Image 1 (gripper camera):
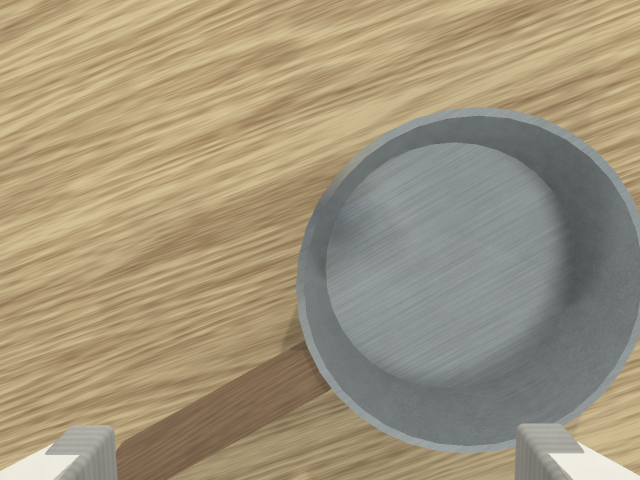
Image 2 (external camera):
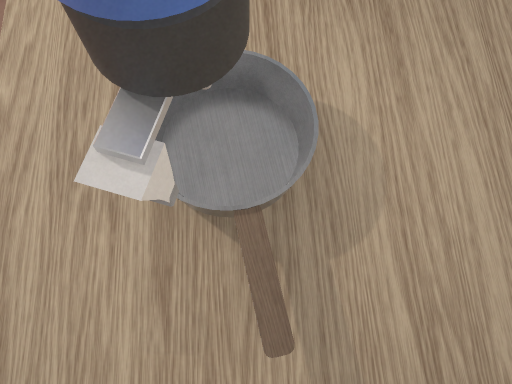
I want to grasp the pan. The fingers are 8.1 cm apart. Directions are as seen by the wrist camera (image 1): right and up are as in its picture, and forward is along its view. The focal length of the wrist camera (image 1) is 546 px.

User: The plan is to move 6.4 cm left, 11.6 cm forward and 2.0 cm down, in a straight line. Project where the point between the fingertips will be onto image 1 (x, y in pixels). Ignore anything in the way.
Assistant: (164, 398)

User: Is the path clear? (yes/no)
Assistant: yes

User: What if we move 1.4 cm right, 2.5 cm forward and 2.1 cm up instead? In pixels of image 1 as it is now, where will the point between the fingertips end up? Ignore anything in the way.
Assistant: (371, 337)

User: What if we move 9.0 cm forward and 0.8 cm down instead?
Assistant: (317, 386)
